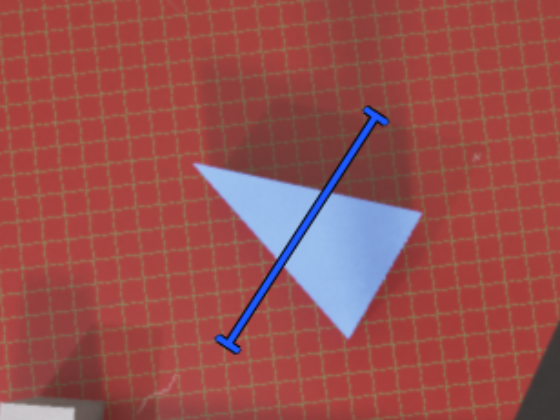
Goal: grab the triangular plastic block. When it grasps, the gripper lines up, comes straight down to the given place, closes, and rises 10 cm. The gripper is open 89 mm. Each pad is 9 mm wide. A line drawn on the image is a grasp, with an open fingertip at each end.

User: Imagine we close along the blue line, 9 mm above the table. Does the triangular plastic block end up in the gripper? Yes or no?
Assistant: Yes
